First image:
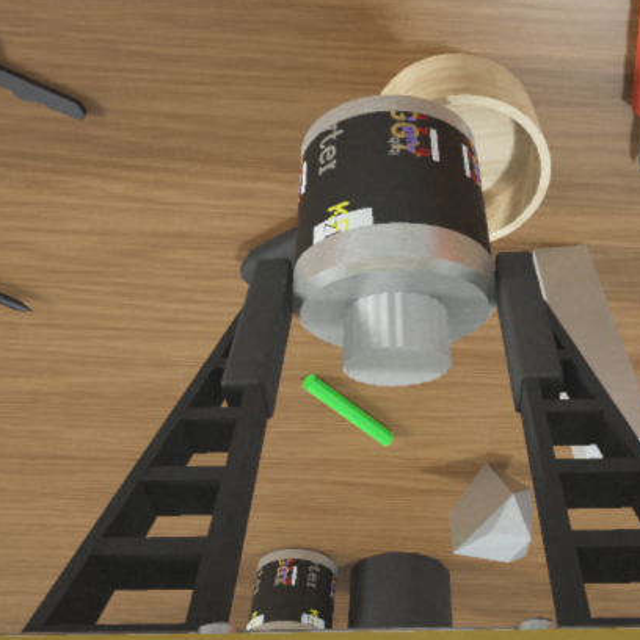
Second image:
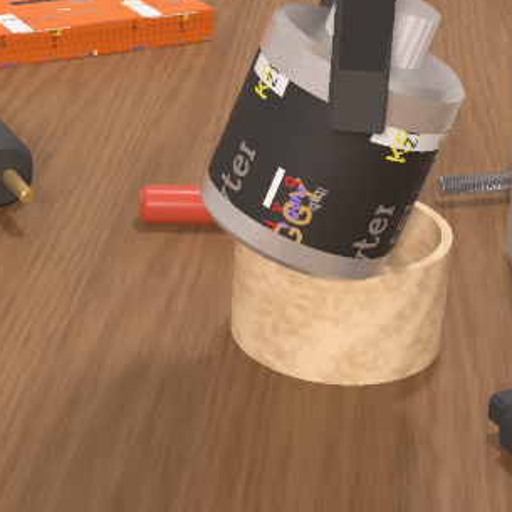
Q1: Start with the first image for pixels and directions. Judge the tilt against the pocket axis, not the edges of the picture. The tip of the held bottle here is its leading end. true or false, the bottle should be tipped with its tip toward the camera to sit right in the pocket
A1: false
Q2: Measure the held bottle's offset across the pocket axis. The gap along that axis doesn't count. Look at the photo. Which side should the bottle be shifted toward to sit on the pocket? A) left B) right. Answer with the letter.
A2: B
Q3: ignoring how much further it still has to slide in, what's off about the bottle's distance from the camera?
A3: it's too close
